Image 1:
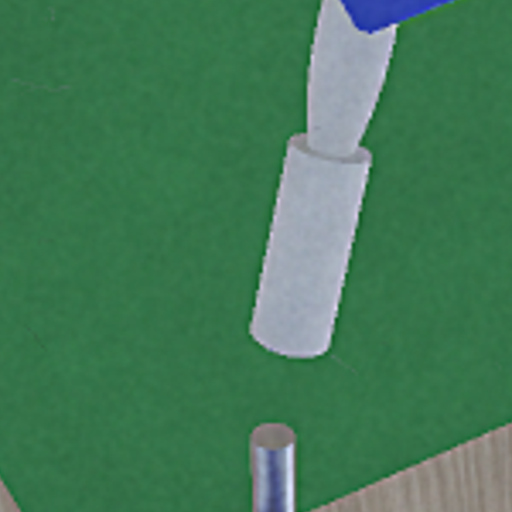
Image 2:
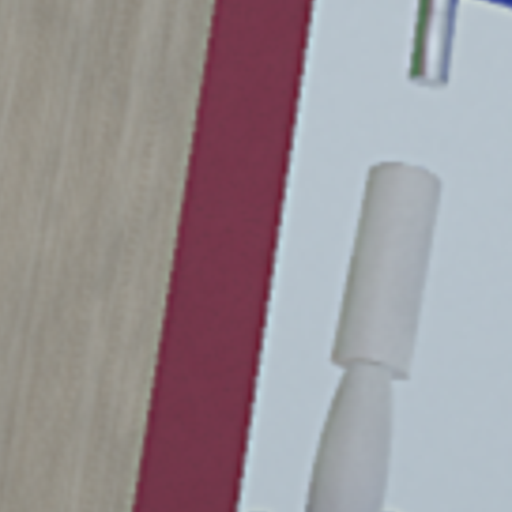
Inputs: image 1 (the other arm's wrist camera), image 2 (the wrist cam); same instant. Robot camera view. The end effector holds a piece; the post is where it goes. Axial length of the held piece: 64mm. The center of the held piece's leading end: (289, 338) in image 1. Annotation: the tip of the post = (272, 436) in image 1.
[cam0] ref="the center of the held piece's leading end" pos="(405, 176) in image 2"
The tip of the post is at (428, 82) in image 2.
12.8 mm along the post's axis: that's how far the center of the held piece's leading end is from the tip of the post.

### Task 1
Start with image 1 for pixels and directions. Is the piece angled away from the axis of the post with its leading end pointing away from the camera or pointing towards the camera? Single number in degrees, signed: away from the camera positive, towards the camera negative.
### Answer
-3.9
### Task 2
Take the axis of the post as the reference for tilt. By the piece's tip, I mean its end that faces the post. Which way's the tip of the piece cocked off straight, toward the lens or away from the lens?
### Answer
Toward
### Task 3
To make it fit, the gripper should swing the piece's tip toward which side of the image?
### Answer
Right
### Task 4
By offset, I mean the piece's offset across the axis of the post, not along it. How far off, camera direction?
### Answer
1.5 mm too far from the camera.
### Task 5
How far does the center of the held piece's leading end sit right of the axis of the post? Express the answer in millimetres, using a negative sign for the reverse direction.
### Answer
2.1
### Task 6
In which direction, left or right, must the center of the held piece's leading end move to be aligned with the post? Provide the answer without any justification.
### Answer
left
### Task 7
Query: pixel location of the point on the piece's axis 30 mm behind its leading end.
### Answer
(340, 102)
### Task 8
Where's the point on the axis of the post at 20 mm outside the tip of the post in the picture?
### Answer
(271, 291)
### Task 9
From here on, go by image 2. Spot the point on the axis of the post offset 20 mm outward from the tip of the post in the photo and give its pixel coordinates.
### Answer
(409, 236)
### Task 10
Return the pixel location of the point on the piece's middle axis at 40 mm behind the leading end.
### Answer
(344, 507)
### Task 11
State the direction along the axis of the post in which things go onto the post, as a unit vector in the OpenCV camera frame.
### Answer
[0.15, -0.95, 0.27]
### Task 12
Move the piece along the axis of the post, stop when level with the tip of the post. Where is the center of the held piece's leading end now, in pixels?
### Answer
(417, 77)
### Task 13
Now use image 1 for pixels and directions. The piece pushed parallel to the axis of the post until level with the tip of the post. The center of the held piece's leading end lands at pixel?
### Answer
(289, 428)
